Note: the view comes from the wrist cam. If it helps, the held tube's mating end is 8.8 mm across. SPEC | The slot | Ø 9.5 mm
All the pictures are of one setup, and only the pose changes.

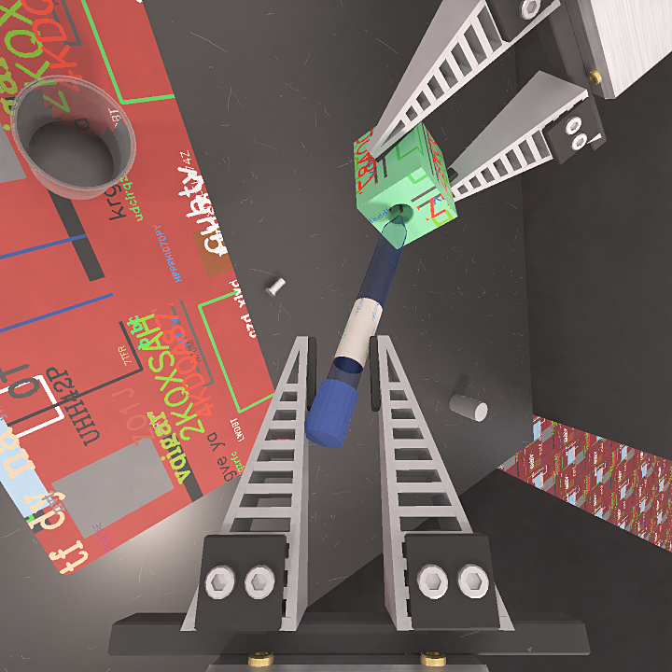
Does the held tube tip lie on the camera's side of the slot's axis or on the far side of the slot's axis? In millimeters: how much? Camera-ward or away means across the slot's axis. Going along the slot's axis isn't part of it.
0 mm
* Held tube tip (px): (399, 217)
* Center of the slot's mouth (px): (400, 215)
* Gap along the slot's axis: 2 mm

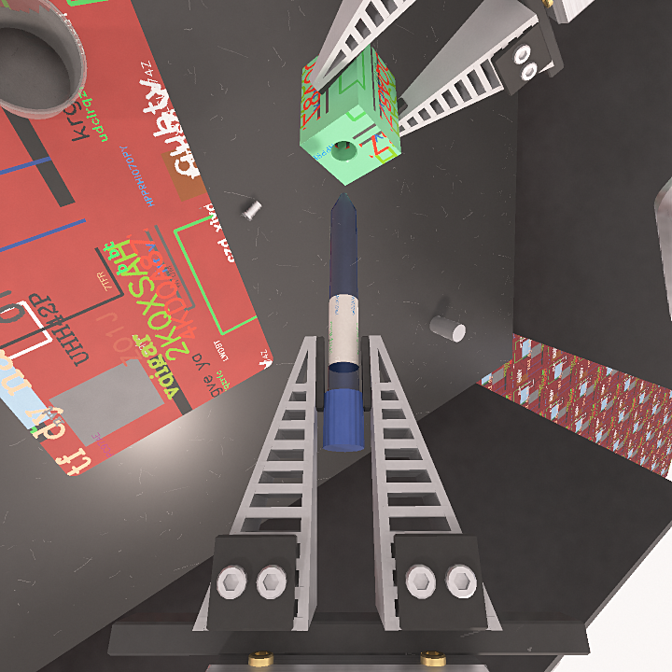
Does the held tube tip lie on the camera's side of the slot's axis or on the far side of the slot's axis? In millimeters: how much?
0 mm
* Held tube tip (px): (343, 195)
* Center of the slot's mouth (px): (343, 152)
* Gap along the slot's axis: 20 mm

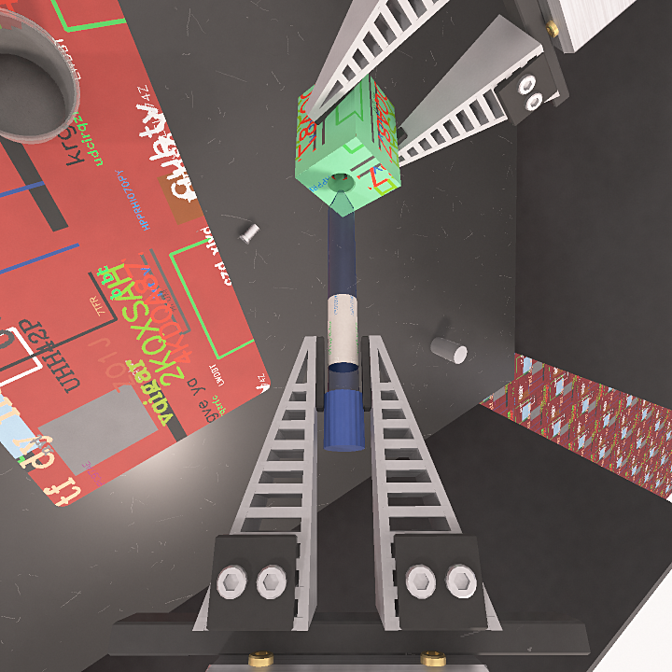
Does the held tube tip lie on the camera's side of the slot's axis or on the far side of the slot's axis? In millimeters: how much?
0 mm
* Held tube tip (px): (340, 192)
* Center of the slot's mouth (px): (340, 184)
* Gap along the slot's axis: 4 mm

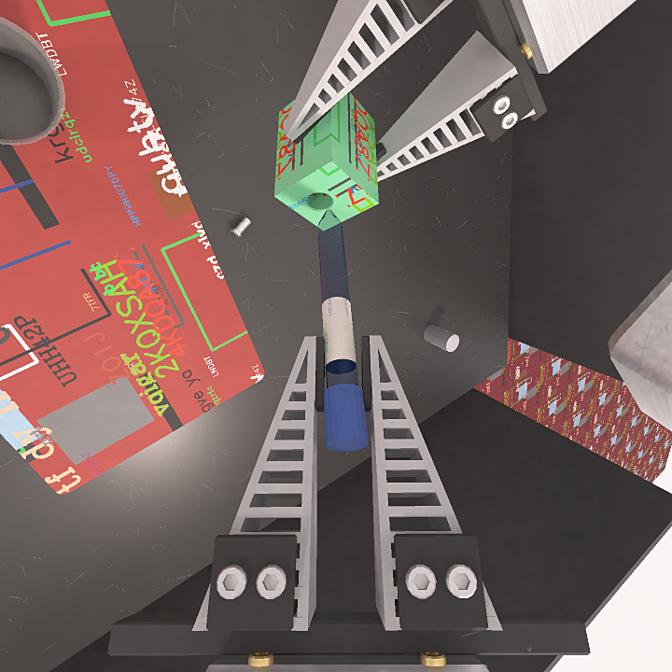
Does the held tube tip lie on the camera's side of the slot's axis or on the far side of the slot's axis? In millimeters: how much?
3 mm to the far side
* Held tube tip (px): (328, 211)
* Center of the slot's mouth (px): (319, 202)
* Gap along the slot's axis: 2 mm
